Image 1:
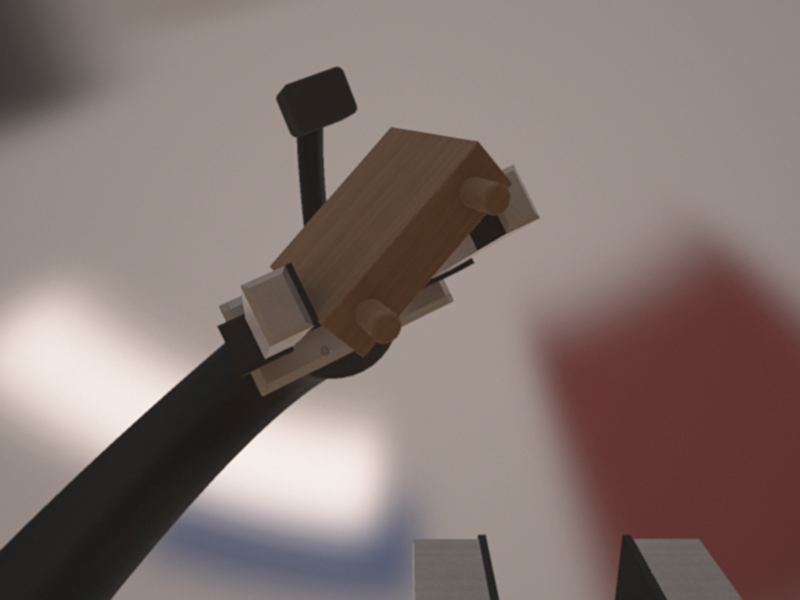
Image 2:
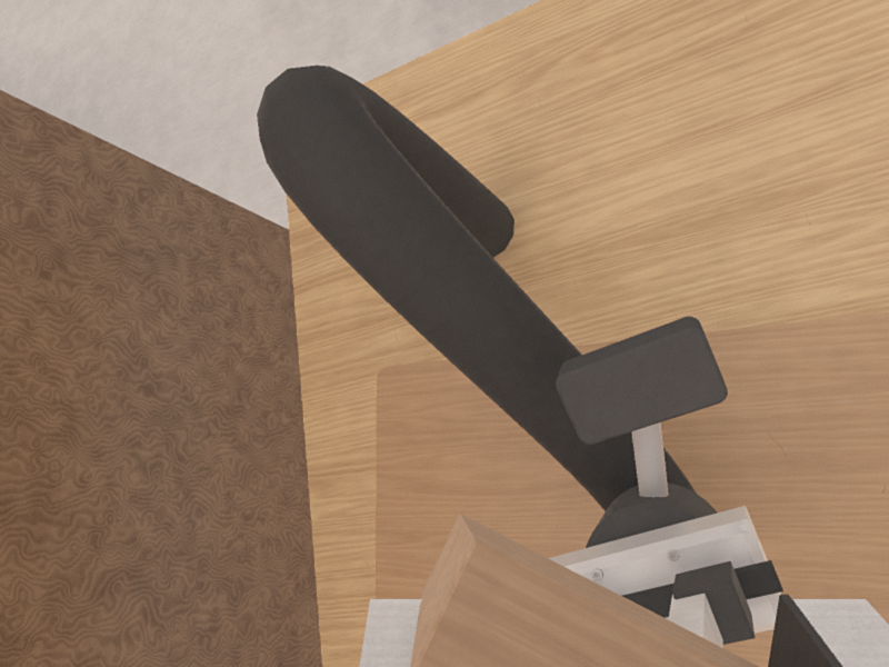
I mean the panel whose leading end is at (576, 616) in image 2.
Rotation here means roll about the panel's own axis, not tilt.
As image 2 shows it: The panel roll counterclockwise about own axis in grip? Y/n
No
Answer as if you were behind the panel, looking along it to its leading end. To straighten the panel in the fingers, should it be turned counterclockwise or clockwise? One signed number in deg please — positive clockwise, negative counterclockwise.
-26
